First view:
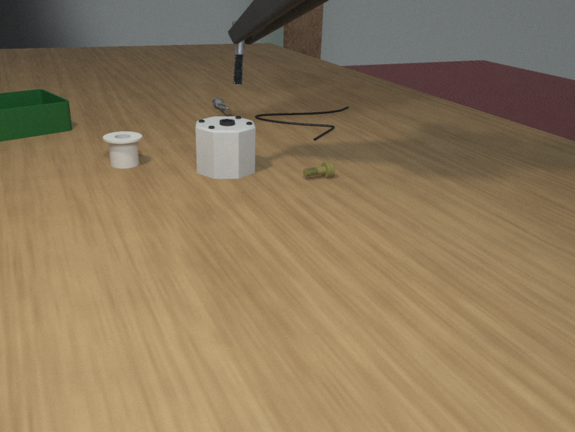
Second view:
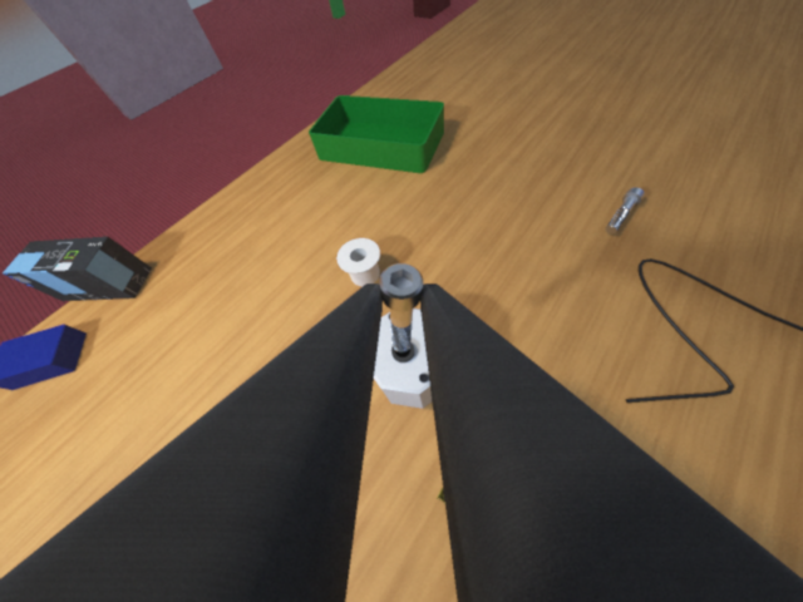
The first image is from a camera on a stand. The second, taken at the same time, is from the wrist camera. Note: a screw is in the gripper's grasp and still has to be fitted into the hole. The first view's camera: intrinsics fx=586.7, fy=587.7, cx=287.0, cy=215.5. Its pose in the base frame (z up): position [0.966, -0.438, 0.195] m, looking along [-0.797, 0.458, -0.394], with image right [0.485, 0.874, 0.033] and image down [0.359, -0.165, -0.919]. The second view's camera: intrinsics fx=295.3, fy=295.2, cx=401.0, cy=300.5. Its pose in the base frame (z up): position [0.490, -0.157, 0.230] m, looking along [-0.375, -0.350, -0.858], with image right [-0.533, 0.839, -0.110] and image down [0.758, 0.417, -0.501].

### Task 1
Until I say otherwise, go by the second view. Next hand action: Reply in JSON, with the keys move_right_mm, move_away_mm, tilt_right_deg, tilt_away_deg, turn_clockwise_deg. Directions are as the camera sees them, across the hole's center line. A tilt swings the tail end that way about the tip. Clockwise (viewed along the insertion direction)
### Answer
{"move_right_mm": -0.4, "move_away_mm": 10.6, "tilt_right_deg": -6, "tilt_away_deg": 1, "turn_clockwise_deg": 0}
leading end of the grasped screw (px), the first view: (237, 84)
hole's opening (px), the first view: (227, 120)
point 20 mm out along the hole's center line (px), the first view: (227, 100)
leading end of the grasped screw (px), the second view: (401, 343)
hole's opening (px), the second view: (402, 349)
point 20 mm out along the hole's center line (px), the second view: (399, 337)
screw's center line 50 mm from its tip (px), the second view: (401, 290)
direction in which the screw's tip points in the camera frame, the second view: [0.00, 0.51, 0.86]
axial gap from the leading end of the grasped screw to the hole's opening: 36.1 mm
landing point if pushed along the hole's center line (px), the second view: (407, 365)
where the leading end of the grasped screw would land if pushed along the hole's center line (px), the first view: (237, 121)
